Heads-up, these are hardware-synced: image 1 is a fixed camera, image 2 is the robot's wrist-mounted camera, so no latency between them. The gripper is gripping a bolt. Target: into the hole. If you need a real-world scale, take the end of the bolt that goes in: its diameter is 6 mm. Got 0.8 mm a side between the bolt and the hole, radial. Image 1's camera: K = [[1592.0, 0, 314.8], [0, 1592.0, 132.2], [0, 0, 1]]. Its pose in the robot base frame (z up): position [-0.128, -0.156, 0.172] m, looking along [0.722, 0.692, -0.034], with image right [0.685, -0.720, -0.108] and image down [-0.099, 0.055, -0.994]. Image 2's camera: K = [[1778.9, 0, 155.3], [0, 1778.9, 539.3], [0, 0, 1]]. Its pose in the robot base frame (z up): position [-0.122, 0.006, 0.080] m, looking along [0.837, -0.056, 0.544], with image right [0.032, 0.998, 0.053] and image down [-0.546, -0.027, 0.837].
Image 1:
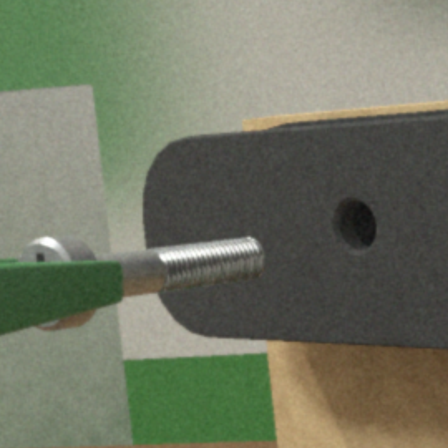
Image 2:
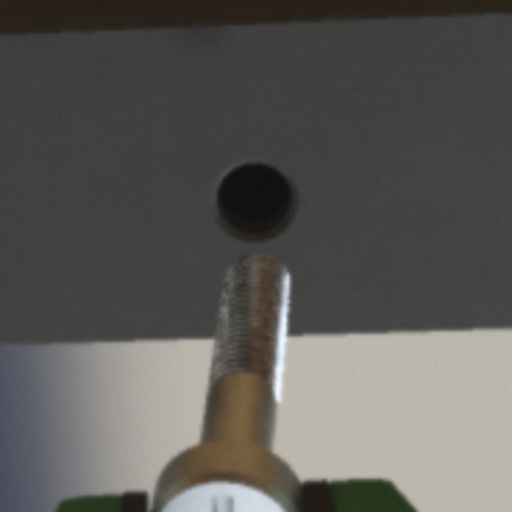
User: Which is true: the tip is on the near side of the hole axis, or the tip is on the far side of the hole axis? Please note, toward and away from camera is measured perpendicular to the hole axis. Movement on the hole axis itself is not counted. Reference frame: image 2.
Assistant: near side
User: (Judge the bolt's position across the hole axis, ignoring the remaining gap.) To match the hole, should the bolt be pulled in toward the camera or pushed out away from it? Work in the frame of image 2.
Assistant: Pushed out
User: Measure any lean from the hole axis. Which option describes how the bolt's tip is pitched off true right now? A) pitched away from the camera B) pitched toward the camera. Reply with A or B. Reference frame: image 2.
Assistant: B
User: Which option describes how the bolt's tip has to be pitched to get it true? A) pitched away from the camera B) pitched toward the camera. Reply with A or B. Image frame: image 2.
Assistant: A
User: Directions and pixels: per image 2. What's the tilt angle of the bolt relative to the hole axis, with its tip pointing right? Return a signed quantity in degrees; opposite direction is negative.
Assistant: 5
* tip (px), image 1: [250, 258]
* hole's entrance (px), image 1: [354, 226]
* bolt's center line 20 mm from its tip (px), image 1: [149, 271]
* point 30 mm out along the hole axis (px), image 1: [208, 257]
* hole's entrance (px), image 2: [254, 201]
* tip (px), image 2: [257, 281]
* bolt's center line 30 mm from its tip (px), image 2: [233, 474]
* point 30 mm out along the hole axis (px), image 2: [259, 335]
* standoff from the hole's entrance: 22 mm
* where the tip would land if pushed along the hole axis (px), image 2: [253, 187]
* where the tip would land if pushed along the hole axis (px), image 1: [355, 235]
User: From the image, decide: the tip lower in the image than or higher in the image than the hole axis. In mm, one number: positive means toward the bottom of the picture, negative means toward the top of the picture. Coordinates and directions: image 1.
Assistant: 1
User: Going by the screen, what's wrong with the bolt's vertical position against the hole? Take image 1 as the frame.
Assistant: It's low
